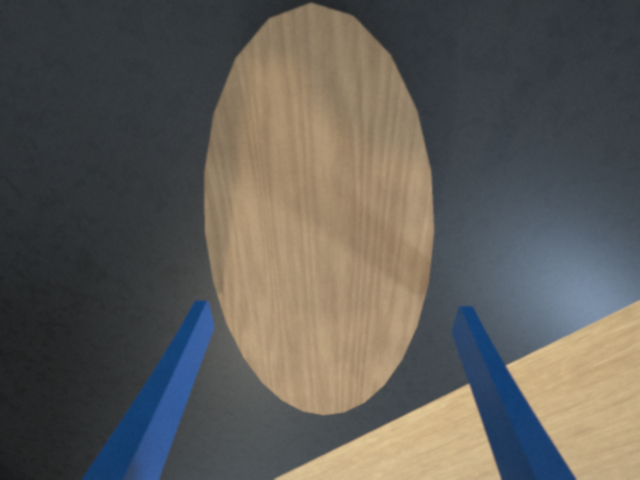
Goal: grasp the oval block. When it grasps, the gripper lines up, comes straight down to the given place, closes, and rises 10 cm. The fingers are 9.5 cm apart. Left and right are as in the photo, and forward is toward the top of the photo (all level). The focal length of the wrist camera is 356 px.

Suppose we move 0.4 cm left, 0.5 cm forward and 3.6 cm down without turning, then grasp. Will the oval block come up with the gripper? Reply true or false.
true

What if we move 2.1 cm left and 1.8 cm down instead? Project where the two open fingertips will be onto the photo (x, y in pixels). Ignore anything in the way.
[176, 282] and [393, 286]

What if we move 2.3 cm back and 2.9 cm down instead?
[236, 305] and [428, 309]
